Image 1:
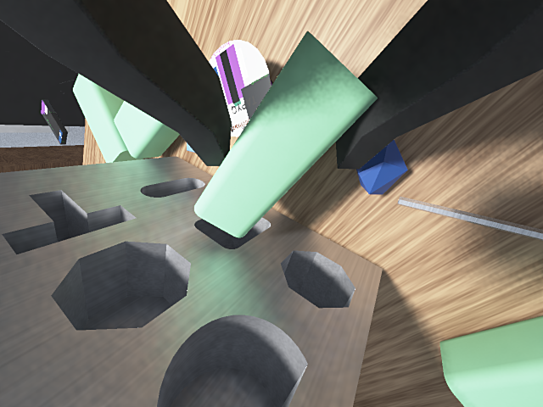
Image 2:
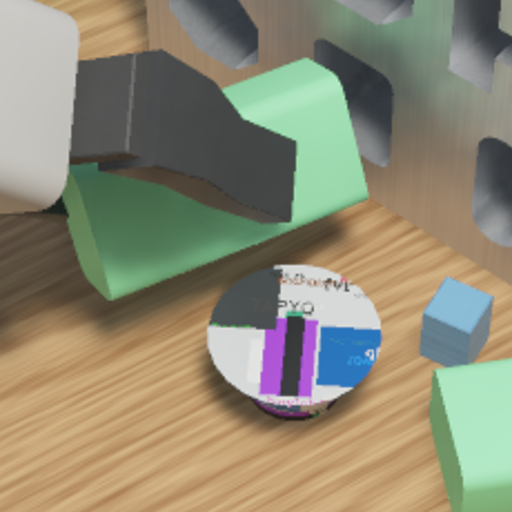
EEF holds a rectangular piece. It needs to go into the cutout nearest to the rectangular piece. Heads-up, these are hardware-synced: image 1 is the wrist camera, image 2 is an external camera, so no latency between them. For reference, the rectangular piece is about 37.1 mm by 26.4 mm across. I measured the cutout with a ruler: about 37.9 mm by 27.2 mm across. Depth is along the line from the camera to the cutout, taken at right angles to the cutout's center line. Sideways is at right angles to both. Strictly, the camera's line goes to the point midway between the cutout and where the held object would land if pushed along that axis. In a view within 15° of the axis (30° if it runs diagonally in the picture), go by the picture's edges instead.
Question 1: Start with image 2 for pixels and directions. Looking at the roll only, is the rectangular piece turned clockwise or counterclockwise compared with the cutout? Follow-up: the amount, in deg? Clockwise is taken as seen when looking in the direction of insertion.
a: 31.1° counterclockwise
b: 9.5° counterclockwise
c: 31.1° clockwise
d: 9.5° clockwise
a

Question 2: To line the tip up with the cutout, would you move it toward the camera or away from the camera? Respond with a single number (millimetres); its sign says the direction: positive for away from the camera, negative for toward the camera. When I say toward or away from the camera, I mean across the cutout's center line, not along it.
5.4

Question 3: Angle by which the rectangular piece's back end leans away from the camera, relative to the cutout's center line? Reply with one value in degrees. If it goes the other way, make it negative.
12.5

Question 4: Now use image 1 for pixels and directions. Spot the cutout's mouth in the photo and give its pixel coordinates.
[235, 224]

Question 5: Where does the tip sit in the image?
[228, 202]

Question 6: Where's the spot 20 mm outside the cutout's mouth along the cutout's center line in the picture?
[243, 191]

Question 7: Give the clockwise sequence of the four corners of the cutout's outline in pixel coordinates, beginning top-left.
[189, 223], [238, 203], [274, 224], [231, 252]

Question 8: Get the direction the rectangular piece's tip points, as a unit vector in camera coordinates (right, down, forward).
[-0.58, 0.61, 0.55]

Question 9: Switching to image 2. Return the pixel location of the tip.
[335, 129]

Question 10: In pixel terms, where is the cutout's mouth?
[352, 103]

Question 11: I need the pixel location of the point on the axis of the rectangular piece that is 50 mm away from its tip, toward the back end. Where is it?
[165, 194]

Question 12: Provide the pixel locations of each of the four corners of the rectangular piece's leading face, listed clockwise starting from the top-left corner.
[300, 54], [339, 76], [371, 204], [332, 178]

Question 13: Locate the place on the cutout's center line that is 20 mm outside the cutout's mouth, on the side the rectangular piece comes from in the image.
[305, 146]

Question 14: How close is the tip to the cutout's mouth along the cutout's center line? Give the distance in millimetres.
12.7 mm

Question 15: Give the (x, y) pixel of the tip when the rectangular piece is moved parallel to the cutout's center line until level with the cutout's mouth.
[364, 101]

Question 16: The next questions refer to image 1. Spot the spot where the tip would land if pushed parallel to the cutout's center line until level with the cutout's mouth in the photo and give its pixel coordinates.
[224, 222]

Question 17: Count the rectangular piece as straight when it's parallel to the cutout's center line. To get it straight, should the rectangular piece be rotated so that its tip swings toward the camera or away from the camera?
Toward the camera

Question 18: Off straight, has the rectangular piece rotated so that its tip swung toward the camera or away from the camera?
Away from the camera

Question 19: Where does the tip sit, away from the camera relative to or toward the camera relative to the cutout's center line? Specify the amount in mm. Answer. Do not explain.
toward, 0.7 mm

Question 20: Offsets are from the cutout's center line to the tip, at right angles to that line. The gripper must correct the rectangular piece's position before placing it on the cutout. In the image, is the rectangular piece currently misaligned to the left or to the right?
To the left
